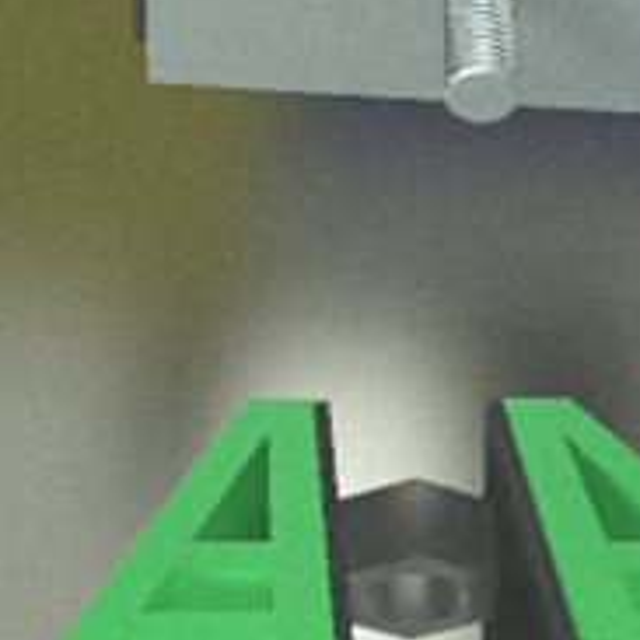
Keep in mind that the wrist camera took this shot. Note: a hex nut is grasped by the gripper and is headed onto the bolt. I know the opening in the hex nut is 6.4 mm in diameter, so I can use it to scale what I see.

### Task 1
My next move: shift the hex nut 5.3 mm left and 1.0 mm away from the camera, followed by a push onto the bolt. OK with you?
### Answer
Not yet. That move goes the wrong way. Swing the hex nut's back end 3.8° left and 6.6° towards the camera, pivoting on its leading end. Shift the hex nut 5.3 mm right and 1.0 mm away from the camera. Then guide it straight on.
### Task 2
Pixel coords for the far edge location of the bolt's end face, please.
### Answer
[482, 123]
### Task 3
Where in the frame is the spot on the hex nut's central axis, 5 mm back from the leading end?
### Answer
[414, 597]
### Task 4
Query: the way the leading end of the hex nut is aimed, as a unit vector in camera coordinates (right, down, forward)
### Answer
[0.00, -0.70, 0.71]
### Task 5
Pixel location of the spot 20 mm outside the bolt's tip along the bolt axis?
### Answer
[489, 297]
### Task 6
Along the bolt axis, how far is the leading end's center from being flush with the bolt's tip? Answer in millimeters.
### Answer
38.4 mm
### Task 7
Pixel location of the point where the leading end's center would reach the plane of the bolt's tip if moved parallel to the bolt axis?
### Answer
[412, 87]
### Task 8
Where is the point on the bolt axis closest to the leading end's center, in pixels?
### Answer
[497, 530]
